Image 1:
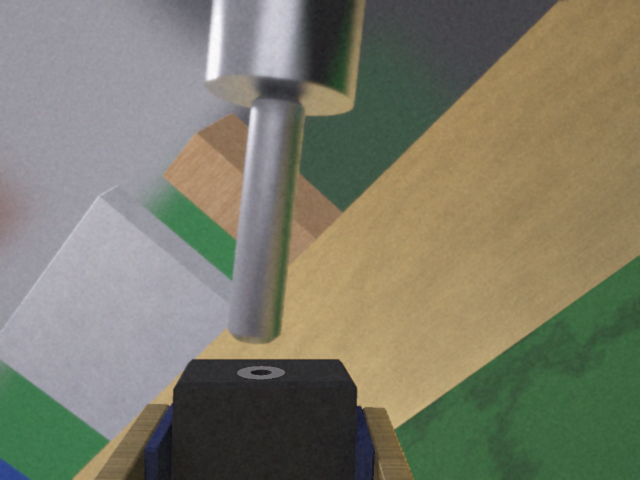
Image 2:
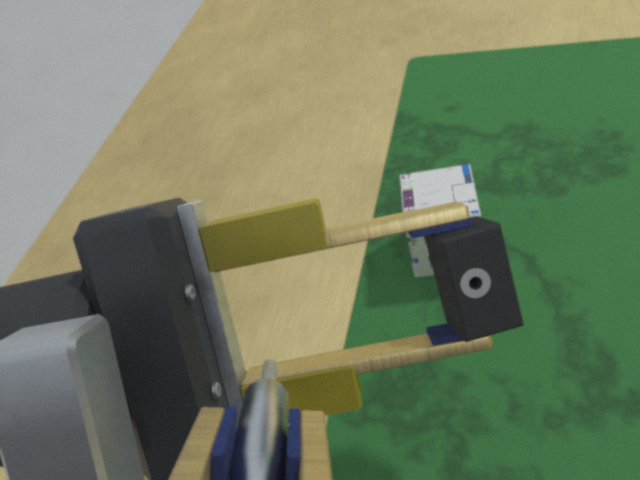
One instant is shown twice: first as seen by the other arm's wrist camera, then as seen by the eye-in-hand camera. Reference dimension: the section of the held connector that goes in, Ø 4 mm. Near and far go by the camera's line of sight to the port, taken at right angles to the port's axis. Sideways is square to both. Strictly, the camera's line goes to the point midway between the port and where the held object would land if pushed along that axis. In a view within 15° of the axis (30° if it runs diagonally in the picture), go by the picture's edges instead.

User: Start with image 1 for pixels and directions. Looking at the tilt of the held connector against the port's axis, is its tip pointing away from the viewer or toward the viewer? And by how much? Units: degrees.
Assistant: 1 deg away

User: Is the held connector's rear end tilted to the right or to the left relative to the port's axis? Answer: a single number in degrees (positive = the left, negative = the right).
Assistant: -5

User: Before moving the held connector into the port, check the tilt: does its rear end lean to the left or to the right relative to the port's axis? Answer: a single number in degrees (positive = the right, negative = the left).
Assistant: 5

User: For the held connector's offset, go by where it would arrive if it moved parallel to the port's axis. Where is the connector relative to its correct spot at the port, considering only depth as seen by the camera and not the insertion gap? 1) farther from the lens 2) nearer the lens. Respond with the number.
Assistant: 2

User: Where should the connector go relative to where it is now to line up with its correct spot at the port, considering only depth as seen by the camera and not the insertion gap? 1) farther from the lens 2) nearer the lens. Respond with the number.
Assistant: 1
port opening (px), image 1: (261, 372)
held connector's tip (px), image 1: (253, 339)
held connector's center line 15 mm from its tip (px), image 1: (275, 138)
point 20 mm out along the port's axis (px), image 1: (263, 273)
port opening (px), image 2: (475, 283)
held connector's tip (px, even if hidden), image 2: (270, 364)
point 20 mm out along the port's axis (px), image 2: (500, 299)
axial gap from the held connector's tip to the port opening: 20.5 mm
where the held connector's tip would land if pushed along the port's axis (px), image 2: (273, 339)

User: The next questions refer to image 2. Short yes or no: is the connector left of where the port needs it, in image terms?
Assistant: Yes

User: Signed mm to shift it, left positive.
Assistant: -64.4 mm

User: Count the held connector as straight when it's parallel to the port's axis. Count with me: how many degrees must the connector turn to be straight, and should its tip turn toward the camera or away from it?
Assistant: 4 degrees, away from the camera.

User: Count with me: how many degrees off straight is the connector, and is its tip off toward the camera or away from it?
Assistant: 4 degrees, toward the camera.
